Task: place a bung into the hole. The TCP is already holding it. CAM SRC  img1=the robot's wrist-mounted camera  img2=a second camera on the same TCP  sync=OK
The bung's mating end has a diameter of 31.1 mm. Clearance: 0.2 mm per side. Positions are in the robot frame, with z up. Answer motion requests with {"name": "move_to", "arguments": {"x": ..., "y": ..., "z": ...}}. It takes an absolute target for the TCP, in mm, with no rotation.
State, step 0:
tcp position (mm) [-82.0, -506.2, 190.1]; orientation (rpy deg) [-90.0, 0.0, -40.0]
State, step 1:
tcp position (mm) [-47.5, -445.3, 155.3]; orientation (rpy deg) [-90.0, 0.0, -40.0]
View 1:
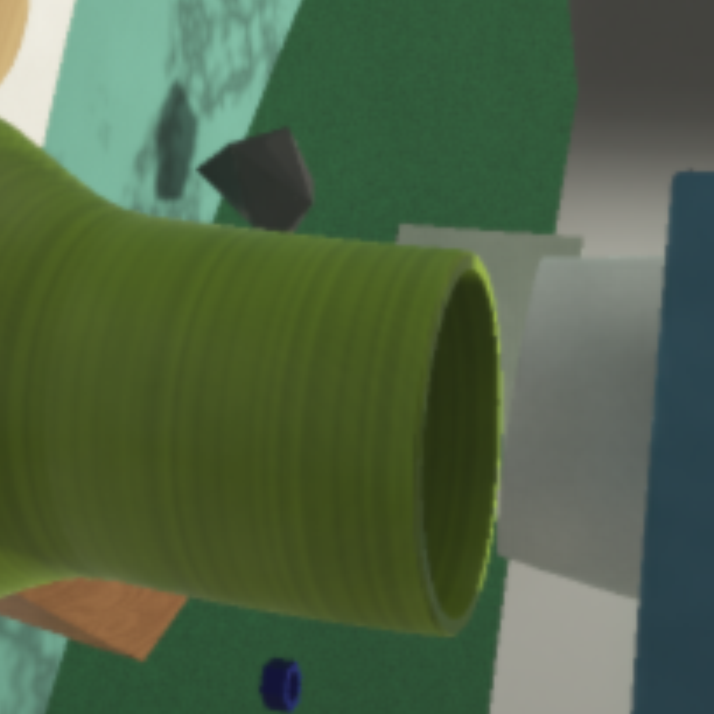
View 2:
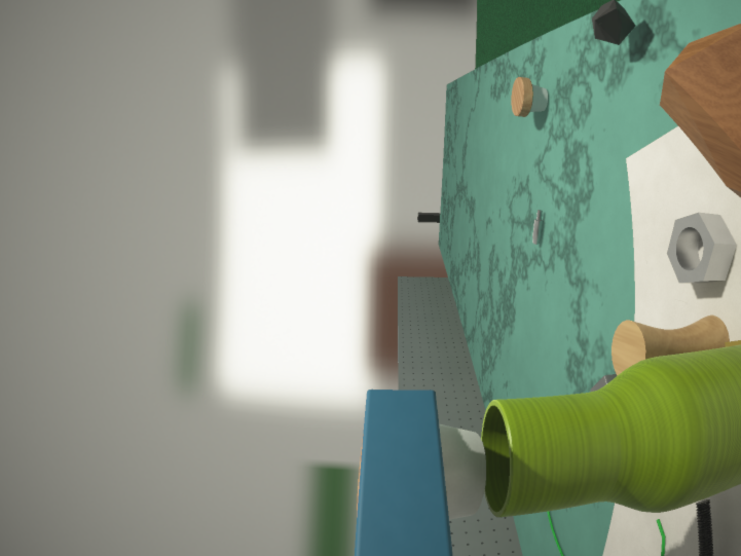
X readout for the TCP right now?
-47.5
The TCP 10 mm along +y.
{"name": "move_to", "arguments": {"x": -47.5, "y": -435.3, "z": 155.3}}
